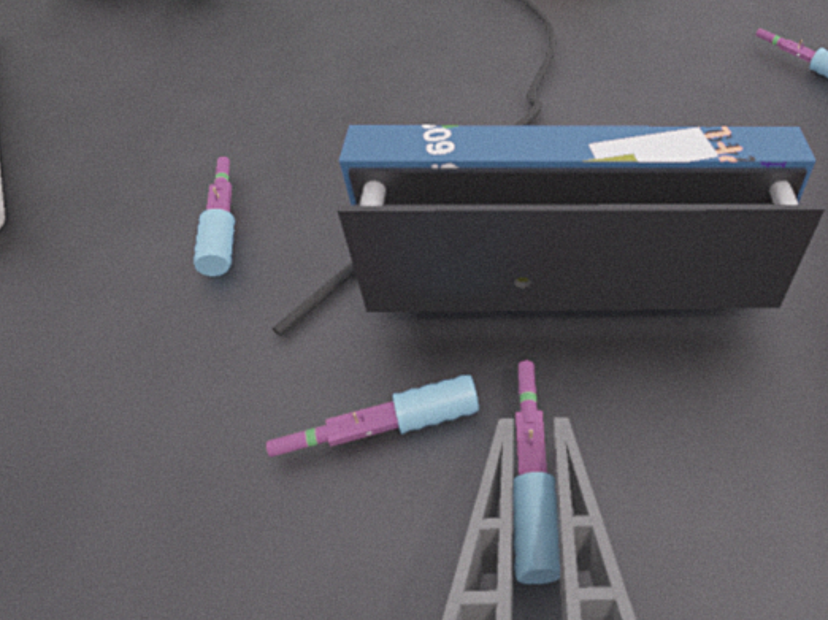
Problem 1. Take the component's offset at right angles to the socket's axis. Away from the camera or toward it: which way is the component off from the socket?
away

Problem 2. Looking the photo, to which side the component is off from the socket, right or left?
Right

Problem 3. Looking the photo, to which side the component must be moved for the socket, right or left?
Left

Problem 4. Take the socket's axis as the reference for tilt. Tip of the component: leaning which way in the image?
Left

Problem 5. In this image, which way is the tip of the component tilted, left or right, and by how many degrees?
Left, 3 degrees

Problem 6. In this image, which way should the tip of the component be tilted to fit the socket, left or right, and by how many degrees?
Right, 3 degrees
